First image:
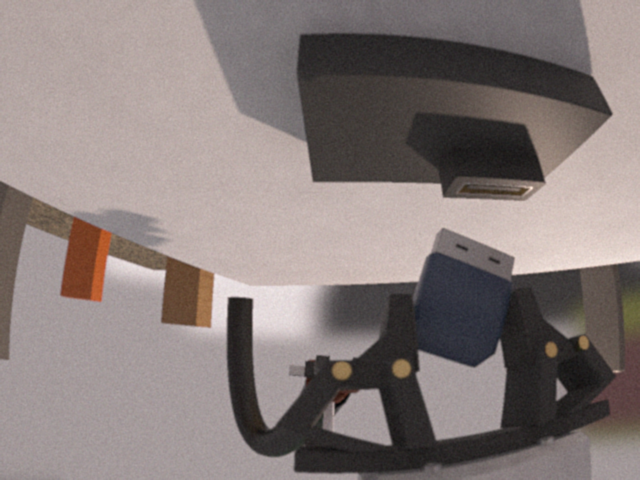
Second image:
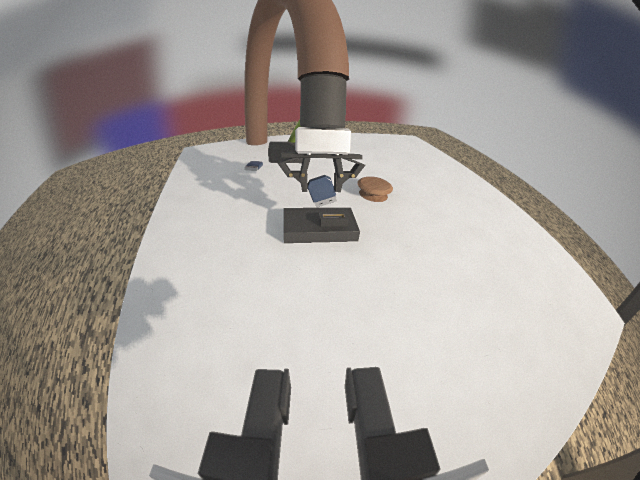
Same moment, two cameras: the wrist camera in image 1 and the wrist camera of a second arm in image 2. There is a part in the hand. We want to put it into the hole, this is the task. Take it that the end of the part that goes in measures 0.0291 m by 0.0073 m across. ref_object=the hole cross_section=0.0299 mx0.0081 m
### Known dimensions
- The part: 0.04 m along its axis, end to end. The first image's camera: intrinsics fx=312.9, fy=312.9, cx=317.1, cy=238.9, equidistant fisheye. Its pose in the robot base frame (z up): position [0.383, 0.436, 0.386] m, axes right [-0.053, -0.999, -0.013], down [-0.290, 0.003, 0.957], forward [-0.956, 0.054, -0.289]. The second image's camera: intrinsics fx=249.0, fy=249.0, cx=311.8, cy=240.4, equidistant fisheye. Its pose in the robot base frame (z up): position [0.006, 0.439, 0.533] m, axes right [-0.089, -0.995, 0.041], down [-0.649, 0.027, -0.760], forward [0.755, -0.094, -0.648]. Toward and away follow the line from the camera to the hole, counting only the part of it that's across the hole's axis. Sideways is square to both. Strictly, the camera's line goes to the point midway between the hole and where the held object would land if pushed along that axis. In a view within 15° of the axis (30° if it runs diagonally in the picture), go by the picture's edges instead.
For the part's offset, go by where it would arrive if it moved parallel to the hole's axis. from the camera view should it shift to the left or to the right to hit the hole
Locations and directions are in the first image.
to the right
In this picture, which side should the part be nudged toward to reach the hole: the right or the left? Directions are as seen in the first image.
It should be nudged toward the right.
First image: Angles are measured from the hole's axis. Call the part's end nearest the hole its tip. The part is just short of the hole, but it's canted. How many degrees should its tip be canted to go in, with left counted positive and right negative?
+18°
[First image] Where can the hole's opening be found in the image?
(495, 190)
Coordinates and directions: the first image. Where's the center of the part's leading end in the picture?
(476, 245)
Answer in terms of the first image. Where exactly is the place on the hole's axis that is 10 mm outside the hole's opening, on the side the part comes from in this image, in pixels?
(500, 215)
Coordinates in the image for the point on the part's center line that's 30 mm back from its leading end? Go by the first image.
(453, 330)
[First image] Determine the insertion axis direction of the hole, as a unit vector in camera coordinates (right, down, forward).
[0.01, -0.96, 0.29]
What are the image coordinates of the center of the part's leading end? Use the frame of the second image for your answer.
(326, 203)
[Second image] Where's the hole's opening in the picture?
(333, 215)
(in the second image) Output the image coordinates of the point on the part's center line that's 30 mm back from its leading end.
(319, 184)
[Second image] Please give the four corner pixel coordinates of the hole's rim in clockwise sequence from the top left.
(322, 214), (343, 214), (344, 217), (323, 217)
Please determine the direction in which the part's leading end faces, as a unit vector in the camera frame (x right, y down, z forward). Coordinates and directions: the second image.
[0.32, 0.70, 0.64]
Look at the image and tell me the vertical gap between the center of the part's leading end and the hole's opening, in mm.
21.3 mm
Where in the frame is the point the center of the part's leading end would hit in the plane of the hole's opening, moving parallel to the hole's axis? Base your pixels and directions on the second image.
(325, 216)
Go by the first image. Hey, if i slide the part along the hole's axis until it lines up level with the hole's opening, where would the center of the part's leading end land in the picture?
(467, 189)
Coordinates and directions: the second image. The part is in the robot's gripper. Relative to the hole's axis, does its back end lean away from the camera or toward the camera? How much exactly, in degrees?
Toward, 4°
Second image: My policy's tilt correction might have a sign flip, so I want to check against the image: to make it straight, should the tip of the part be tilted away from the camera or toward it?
The tip should be tilted toward the camera.
